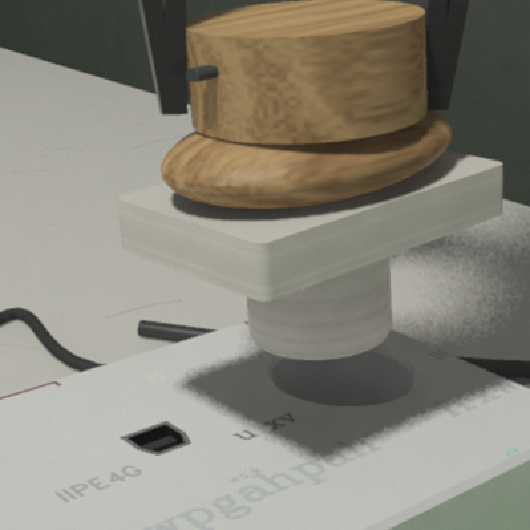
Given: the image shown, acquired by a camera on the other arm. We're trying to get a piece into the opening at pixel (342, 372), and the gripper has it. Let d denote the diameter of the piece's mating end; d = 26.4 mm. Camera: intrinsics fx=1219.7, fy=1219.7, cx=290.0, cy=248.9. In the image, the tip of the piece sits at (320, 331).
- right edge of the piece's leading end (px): (388, 329)
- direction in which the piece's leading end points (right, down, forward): [0.06, 0.94, 0.33]
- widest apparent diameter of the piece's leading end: 135 px
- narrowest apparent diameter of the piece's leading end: 53 px
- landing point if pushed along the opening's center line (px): (317, 413)
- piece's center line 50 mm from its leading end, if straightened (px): (331, 63)
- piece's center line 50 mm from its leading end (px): (306, 63)

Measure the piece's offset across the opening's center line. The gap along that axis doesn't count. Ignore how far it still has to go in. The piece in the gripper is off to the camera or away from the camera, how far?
To the camera, 18.8 mm.

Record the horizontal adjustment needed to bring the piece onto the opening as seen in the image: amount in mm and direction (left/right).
4.6 mm right
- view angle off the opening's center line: 65°

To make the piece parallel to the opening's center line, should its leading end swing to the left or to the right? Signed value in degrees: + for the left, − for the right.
5

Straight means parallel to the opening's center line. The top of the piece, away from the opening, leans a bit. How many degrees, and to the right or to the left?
5° to the left
